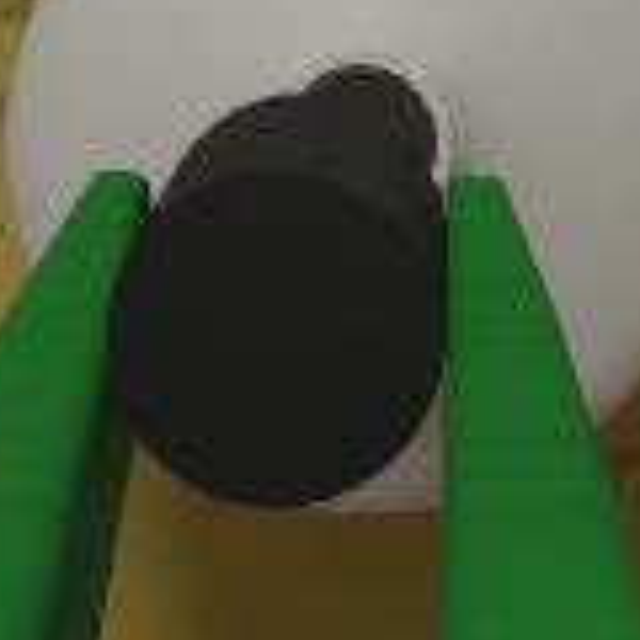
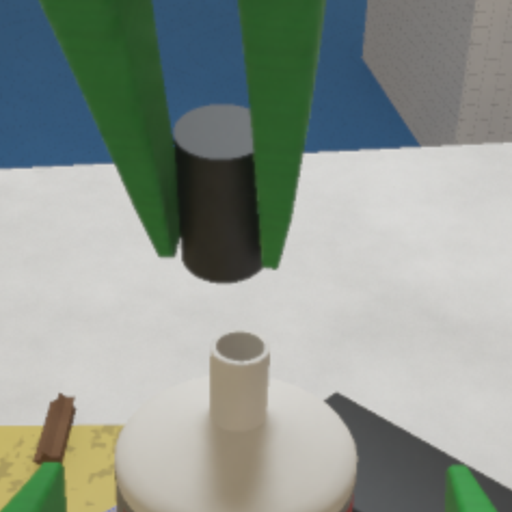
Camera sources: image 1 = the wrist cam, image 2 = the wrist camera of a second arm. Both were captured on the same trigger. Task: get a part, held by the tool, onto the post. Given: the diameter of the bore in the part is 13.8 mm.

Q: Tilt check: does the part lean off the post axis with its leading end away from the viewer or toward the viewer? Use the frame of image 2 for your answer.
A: Away
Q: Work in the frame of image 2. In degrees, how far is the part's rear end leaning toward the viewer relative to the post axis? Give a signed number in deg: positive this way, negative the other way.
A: 8.4
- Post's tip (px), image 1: (359, 143)
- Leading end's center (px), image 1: (303, 235)
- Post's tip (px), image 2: (240, 346)
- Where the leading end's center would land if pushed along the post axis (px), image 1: (316, 226)
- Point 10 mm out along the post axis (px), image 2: (241, 308)
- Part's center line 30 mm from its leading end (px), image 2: (221, 131)
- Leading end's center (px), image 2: (224, 255)
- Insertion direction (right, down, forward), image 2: [-0.06, 0.81, 0.58]
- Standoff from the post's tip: 26.4 mm
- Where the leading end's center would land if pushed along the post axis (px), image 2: (222, 360)
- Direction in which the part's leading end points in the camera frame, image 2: [-0.02, 0.72, 0.69]
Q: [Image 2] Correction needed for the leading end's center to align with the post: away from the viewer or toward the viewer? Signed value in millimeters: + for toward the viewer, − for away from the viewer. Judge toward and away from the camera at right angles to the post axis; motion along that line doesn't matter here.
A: -5.2
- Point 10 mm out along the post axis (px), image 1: (357, 142)
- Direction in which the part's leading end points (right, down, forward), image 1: [0.01, -0.03, 1.00]
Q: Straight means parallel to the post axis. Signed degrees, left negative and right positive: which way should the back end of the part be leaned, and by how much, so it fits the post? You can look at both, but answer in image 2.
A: +2.1°
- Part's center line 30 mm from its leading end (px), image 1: (275, 338)
